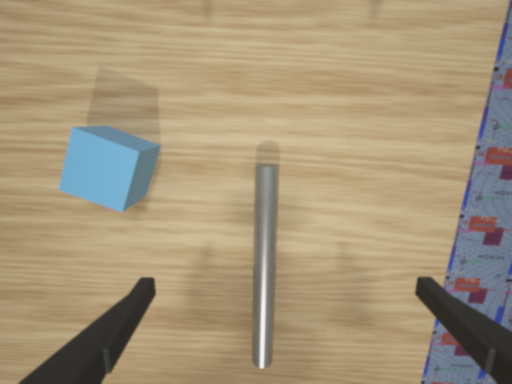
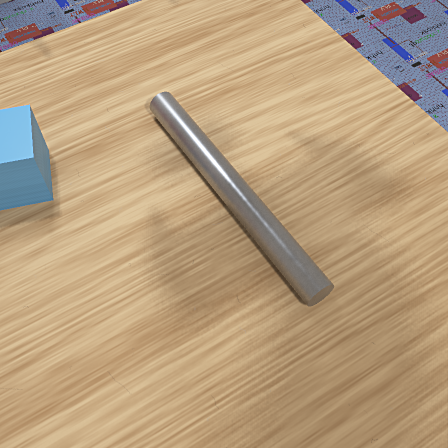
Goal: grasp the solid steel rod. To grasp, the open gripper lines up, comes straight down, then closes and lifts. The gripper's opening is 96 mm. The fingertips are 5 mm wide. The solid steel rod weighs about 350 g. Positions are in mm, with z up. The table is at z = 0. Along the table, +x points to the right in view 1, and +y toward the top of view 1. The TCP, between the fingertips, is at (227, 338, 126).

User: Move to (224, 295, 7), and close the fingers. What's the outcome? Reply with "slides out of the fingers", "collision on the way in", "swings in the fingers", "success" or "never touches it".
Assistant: success

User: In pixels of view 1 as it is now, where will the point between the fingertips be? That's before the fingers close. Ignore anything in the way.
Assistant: (265, 251)

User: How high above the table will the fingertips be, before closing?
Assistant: 7 mm
